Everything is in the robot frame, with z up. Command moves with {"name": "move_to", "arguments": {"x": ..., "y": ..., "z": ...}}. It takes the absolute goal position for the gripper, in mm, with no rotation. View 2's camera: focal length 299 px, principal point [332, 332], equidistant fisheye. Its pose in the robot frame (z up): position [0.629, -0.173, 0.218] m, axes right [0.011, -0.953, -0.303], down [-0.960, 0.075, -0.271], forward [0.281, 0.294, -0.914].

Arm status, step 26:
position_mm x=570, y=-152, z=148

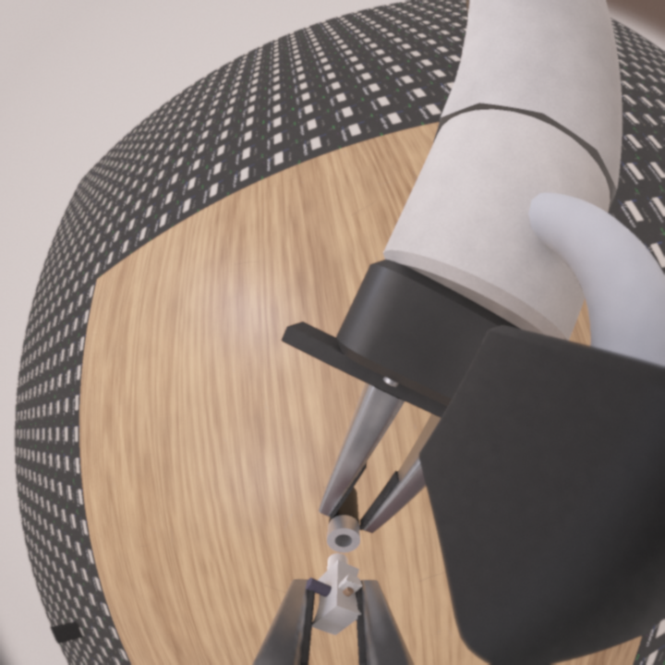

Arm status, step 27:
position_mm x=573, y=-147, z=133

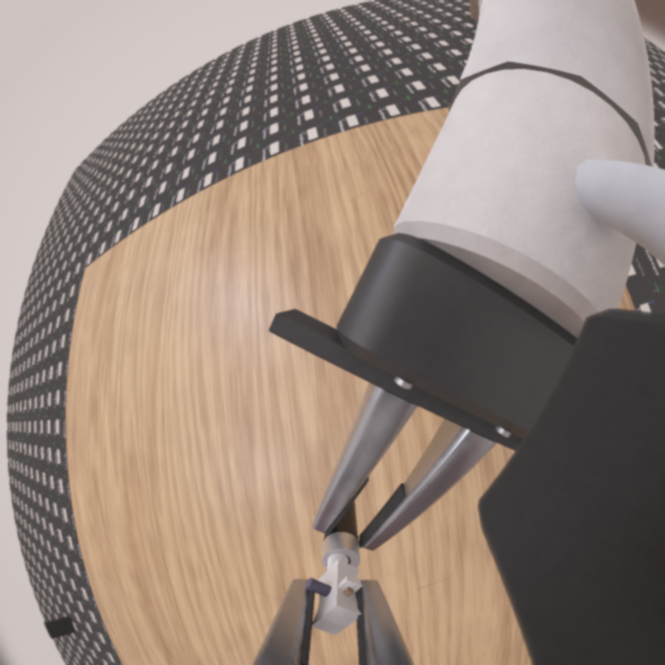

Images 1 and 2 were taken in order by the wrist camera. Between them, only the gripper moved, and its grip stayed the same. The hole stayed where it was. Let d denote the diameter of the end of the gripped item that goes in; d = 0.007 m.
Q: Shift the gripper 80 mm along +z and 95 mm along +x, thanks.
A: {"name": "move_to", "arguments": {"x": 668, "y": -147, "z": 213}}
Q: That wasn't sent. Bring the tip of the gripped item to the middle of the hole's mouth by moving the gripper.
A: {"name": "move_to", "arguments": {"x": 572, "y": -148, "z": 132}}
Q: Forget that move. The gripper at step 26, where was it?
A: x=570, y=-152, z=148
